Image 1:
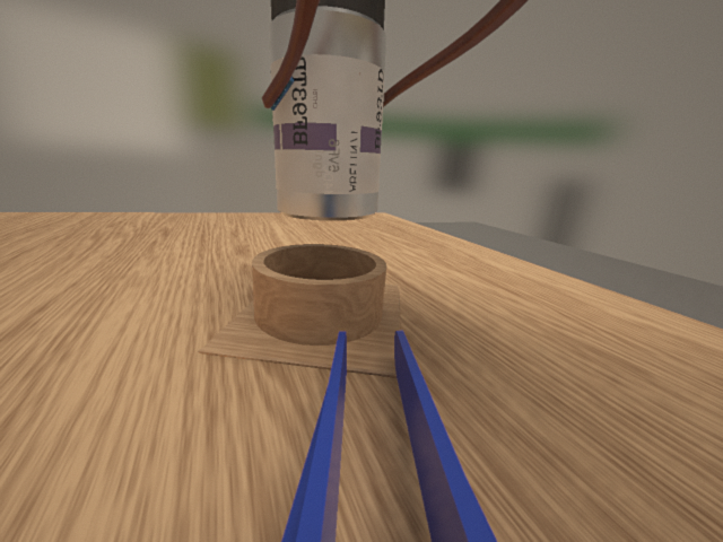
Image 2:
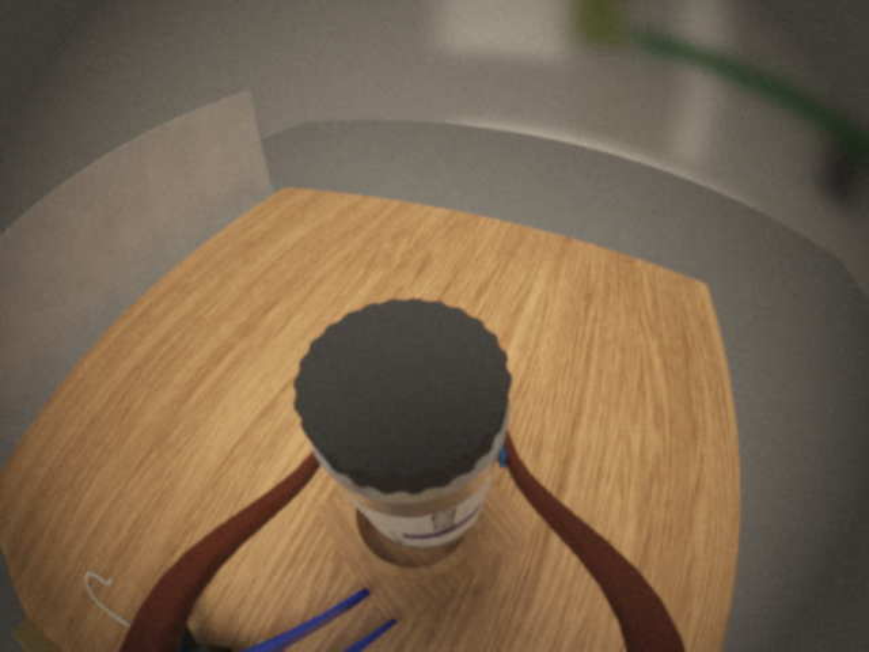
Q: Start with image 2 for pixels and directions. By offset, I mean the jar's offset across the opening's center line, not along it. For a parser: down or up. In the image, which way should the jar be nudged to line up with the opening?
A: down

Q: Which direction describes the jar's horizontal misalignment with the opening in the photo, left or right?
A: Right

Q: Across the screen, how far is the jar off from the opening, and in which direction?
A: 7 mm to the right
